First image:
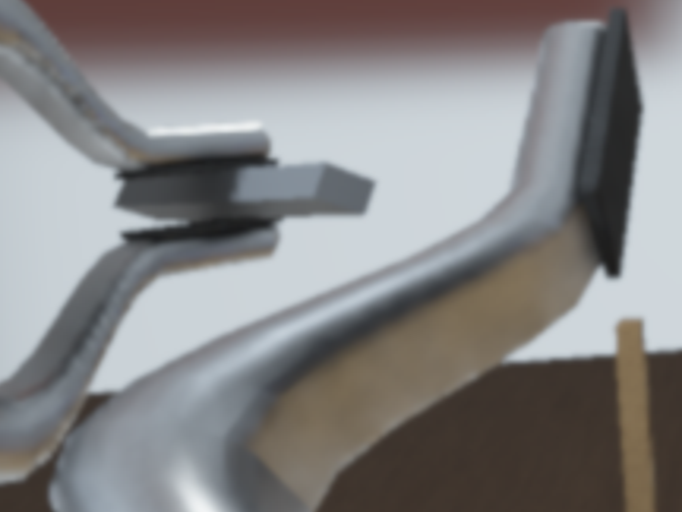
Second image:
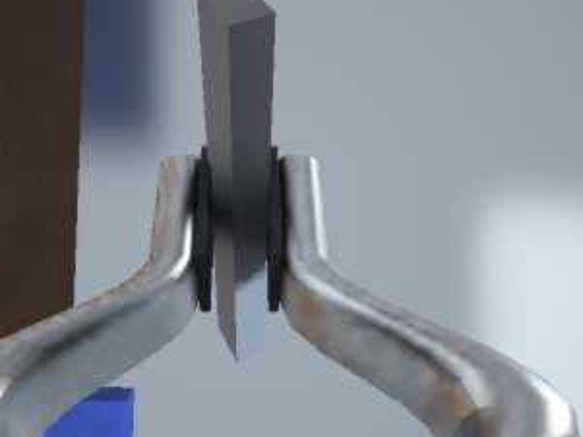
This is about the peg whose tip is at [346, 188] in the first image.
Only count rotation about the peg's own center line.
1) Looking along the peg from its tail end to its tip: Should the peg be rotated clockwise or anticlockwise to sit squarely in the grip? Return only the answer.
Clockwise

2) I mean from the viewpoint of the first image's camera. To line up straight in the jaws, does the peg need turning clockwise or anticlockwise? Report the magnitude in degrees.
Anticlockwise, 25 deg
